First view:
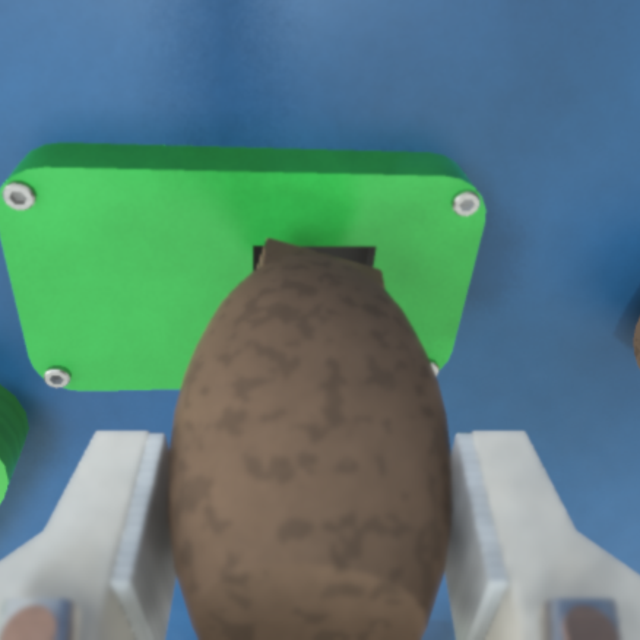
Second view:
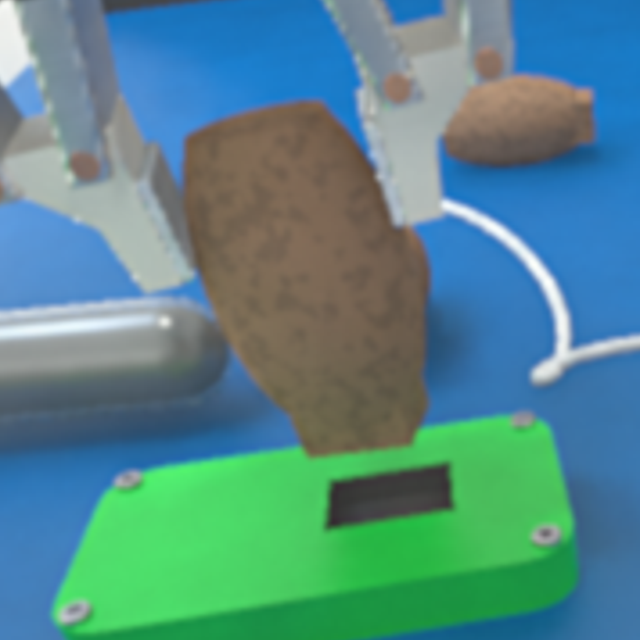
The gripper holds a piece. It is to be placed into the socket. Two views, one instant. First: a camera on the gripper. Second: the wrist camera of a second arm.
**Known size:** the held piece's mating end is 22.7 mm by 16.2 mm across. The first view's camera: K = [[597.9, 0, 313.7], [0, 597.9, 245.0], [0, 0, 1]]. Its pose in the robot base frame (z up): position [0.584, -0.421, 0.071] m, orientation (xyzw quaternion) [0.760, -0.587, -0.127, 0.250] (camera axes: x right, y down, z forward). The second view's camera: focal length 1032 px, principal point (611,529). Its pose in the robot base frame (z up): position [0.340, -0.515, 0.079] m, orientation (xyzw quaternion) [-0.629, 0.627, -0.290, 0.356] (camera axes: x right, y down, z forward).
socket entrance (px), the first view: (312,284)
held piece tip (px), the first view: (311,285)
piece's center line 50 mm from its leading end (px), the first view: (310,517)
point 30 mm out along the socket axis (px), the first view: (329,384)
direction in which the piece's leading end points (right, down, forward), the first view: [0.00, -0.51, 0.86]
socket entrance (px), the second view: (389,494)
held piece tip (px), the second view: (370,433)
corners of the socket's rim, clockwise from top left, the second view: (329,480), (450,461), (454,510), (323,531)
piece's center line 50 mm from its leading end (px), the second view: (281,194)
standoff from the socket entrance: 10.8 mm
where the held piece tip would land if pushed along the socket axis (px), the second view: (382,477)
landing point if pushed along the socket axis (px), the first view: (306,255)
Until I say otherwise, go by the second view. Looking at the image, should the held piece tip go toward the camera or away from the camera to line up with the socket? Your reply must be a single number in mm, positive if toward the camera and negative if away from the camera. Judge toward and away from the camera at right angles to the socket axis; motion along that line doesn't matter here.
7.6
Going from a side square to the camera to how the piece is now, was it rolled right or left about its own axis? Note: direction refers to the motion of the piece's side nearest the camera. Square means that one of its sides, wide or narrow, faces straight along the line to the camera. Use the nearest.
left
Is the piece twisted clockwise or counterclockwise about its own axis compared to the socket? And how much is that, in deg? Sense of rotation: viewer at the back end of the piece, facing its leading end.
clockwise, 14°
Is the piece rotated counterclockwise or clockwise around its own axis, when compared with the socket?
clockwise
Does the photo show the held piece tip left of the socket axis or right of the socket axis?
left
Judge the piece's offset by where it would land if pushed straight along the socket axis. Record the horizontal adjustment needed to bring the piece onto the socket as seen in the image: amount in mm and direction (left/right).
0.7 mm right
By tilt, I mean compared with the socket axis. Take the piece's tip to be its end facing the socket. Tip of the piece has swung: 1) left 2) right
2
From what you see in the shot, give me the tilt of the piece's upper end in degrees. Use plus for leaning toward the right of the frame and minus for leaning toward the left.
-6°
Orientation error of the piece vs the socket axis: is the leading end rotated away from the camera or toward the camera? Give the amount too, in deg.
toward, 2°
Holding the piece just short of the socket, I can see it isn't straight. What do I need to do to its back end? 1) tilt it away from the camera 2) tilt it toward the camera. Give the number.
2
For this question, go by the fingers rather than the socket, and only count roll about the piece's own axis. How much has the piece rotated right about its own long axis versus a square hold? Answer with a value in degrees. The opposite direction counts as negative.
-18
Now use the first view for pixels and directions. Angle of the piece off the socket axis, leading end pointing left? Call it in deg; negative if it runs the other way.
-6
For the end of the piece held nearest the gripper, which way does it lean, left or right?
left
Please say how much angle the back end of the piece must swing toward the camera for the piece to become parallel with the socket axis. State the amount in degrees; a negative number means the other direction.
-2
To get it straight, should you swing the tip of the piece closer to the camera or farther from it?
closer
